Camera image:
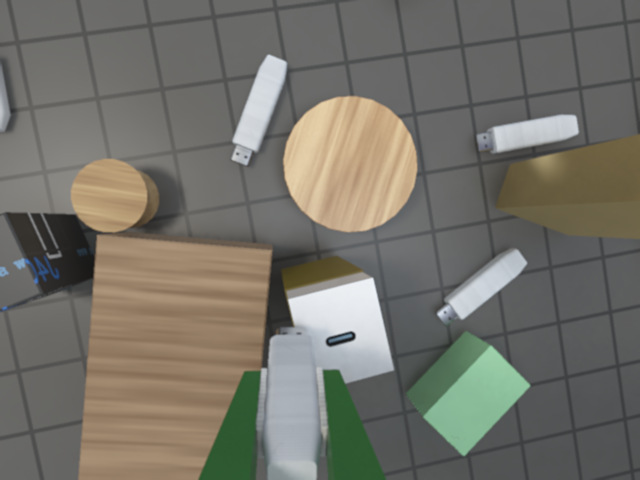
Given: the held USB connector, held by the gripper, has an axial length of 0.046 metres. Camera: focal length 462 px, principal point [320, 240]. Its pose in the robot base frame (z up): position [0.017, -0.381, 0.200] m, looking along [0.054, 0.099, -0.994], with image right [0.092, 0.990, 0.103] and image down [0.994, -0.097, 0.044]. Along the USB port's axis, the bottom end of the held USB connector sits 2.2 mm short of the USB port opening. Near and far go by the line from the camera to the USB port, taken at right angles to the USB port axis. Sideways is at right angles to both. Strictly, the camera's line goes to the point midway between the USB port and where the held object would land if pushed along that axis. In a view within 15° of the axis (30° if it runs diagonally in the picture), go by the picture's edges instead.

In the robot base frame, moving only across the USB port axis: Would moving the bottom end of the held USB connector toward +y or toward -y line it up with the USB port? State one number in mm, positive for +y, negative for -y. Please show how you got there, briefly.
Move to the right ≈ 11.6 mm, along [-0.27, 0.96, 0.00]
Move away from the viewer ≈ 7.8 mm, along [0.96, 0.27, 0.00]
y: 11.6 × 0.96 + 7.8 × 0.27 = 13.2 mm
Final answer: 13.2
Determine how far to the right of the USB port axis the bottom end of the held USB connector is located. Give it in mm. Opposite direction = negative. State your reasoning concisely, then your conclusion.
Tip at [292, 330], USB port at [340, 338]
Gap along the axis ≈ 2.2 mm
Pushed straight in, it lands at [291, 328]
Its miss has a component of 42.1 px to the left
Scale that way ≈ 3.64 px/mm
Offset = 42.1 / 3.64 = 11.6 mm
Final answer: -11.6
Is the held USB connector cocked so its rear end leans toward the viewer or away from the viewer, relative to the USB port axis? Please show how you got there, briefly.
Tip at [292, 330]
30 mm back along its center line: [292, 410]
If it were straight, that would be at [298, 365]
The difference has a component of 42.1 px away from the viewer
At about 4.71 px/mm, that's 42.1 / 4.71 = 8.9 mm
Its rear end leans asin(8.9 / 30) = 17° that way, so its tip points toward the viewer
Final answer: Away
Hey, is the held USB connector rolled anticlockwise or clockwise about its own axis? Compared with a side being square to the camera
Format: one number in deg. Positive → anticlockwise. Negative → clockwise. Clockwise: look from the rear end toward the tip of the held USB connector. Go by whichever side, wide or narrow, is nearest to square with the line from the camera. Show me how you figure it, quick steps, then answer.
Across its tip, its midline runs from [276, 330] to [307, 330]
Square to the camera, that would run from [276, 330] to [307, 330]
So it's rolled about 0°
Final answer: 0
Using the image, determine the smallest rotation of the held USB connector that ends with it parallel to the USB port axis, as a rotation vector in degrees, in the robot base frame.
[-4, -19, 0]
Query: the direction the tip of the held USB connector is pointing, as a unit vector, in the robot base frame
[-0.33, 0.07, -0.94]
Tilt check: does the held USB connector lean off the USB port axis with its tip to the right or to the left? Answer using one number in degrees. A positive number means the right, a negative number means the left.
9
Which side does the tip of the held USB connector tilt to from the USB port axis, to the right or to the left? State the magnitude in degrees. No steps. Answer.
9° right
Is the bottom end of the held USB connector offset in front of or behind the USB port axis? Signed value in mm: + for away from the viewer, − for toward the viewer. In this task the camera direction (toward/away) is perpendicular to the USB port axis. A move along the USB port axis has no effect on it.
-7.8
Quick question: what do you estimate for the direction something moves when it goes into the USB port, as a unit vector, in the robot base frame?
[0.00, 0.00, -1.00]
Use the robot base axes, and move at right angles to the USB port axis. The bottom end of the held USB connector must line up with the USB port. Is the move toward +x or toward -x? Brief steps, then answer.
Move to the right ≈ 11.6 mm, along [-0.27, 0.96, 0.00]
Move away from the viewer ≈ 7.8 mm, along [0.96, 0.27, 0.00]
x: 11.6 × -0.27 + 7.8 × 0.96 = 4.4 mm
Final answer: +x
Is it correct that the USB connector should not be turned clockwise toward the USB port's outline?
Yes
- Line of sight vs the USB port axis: 17°
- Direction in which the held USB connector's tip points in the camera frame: [-0.06, -0.38, 0.92]
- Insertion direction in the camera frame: [-0.10, -0.04, 0.99]
